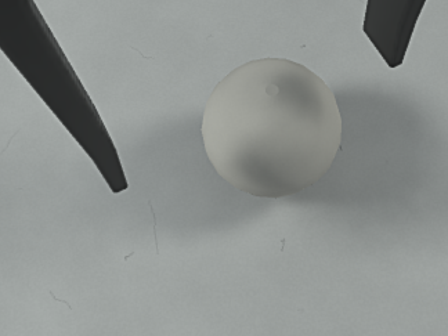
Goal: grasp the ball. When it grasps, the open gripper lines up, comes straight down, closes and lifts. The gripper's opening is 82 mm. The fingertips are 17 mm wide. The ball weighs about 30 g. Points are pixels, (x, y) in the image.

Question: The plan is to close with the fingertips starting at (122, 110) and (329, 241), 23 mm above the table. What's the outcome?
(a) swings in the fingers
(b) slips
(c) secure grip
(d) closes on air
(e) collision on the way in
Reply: b
